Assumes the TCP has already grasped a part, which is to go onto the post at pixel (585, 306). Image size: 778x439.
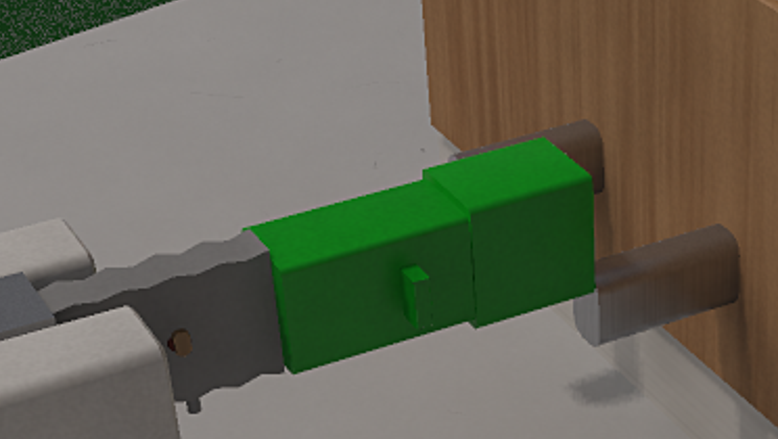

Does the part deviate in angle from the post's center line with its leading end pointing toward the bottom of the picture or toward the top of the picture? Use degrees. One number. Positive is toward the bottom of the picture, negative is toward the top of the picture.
0
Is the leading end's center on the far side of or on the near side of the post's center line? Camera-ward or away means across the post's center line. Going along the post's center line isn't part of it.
Near side
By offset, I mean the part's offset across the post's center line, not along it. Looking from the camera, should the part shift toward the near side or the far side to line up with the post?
Far side
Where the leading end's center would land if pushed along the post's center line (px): [578, 212]
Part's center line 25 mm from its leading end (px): [413, 259]
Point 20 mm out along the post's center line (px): [466, 343]
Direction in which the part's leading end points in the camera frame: [0.86, -0.31, 0.41]
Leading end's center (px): [569, 214]
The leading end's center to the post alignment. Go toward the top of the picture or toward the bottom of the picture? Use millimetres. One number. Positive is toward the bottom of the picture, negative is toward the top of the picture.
14
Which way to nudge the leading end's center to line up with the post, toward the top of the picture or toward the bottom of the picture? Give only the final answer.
Down
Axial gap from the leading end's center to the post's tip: 2 mm
